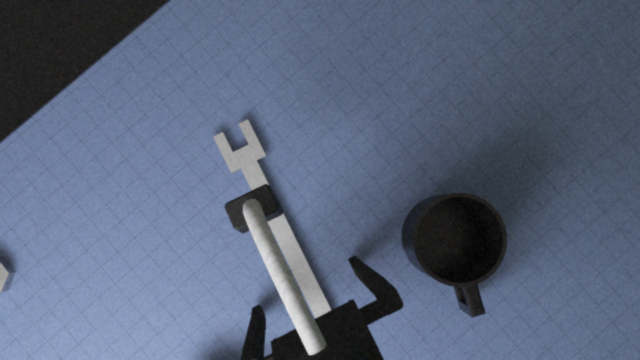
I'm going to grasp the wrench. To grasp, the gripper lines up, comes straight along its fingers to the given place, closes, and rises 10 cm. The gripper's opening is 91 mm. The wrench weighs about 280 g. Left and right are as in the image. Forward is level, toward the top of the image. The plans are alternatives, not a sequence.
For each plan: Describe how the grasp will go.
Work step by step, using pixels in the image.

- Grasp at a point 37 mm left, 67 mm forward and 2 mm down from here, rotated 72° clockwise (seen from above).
Open fingertips: [232, 180] and [301, 249]
Their height above the table: 7 mm
Way in: a finger hits the wrench at [301, 260].
Answer: A finger hits the wrench on the way in.

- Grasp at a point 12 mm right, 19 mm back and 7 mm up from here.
Open fingertips: [275, 332] and [364, 287]
Their height above the table: 16 mm
Way in: clear.
Between the pads: nothing. They close 5 mm short of it.
Answer: The fingers miss it, and close on air.
